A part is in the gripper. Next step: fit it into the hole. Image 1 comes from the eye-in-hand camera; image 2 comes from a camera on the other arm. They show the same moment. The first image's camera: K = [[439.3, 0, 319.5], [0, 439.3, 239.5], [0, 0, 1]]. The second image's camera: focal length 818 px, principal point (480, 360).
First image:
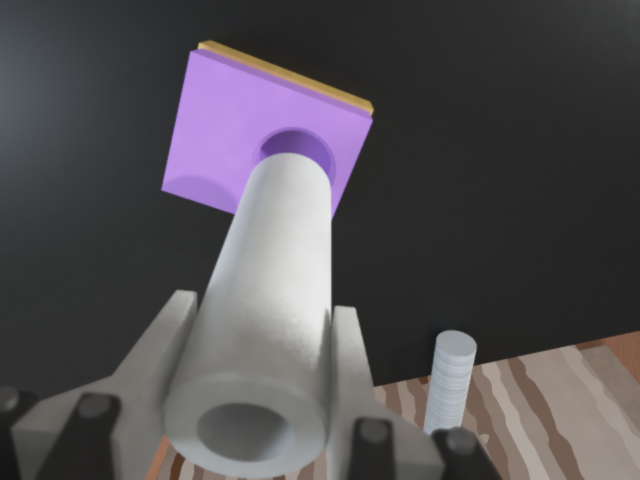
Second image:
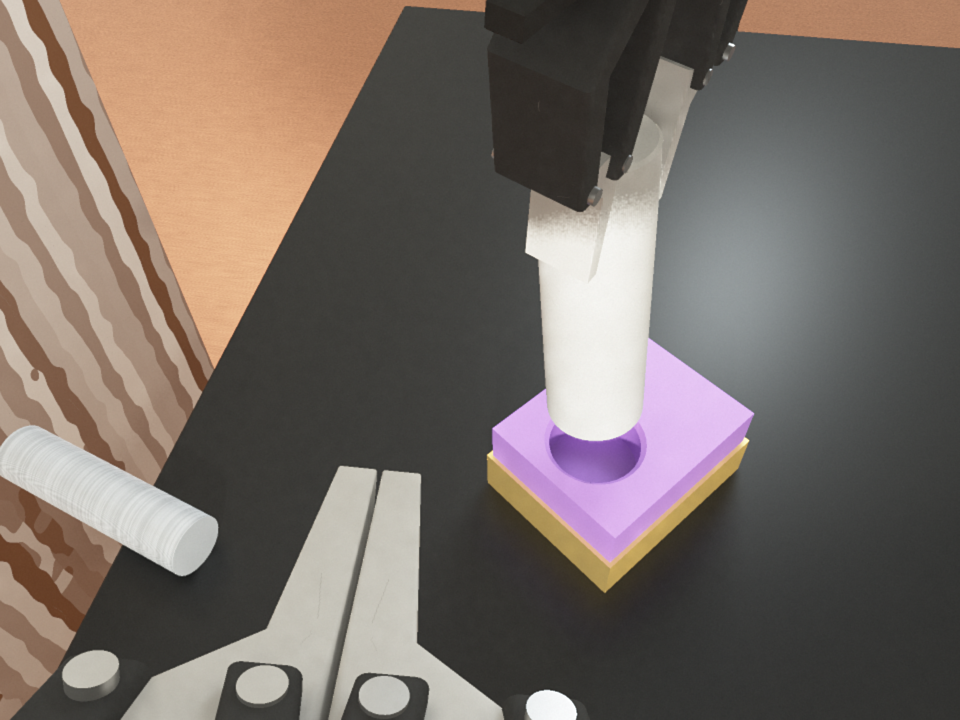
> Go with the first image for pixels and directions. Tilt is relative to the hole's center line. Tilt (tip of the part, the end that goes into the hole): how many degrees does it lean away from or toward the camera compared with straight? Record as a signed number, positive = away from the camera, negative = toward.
-5°
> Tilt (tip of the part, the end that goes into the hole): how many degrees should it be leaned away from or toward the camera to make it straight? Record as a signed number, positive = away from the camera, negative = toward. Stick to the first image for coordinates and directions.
5°
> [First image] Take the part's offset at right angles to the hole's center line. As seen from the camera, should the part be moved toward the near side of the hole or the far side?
near
